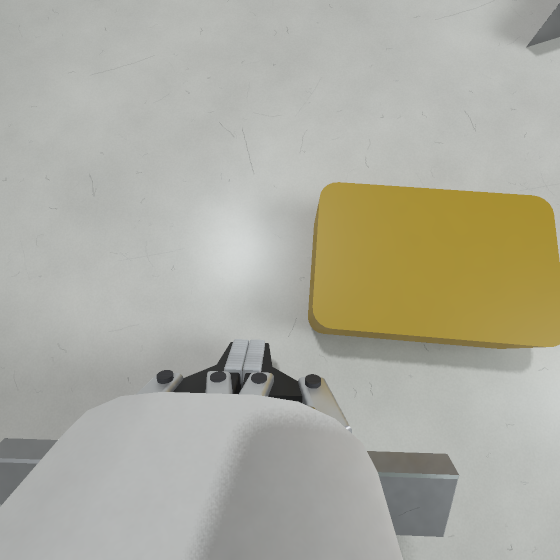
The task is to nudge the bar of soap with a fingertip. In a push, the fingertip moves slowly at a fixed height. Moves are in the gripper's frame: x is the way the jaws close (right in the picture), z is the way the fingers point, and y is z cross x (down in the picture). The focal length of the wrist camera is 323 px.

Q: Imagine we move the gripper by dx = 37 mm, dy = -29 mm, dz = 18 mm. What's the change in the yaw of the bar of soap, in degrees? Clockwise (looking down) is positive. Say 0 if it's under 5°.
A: 11
